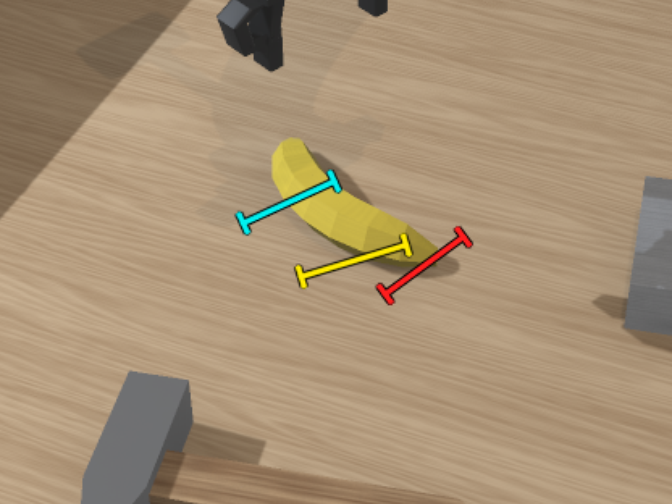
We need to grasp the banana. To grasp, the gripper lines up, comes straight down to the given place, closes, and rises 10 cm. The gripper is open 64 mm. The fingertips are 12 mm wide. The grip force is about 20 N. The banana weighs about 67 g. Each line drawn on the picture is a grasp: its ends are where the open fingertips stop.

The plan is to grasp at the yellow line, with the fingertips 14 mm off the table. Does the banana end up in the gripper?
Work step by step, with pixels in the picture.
Open fingertips: [301, 276] and [406, 244]
Way in: a finger hits the banana at [402, 226].
Answer: No
